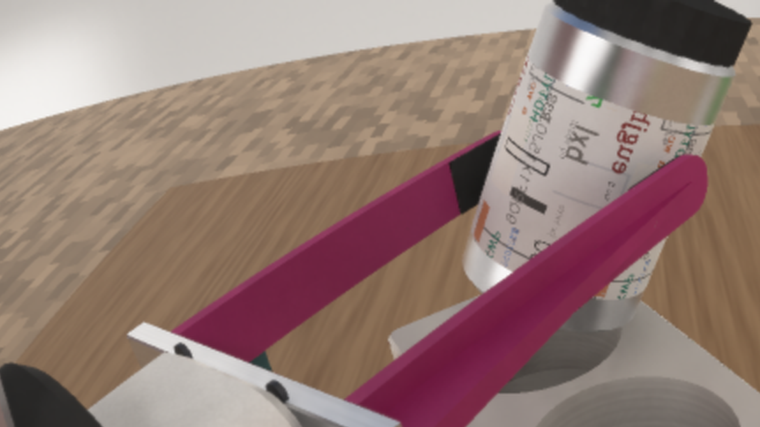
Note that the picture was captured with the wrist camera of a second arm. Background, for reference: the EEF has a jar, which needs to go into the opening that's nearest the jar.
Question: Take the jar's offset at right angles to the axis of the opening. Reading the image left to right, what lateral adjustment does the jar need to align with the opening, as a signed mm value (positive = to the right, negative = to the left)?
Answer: -7 mm

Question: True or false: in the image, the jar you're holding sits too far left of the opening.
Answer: False

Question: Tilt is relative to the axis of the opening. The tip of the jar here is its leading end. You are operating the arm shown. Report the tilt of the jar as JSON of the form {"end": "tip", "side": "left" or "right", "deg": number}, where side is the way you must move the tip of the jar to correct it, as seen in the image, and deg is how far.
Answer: {"end": "tip", "side": "right", "deg": 27}

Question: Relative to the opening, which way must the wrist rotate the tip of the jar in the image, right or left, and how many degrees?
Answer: Right, 27 degrees
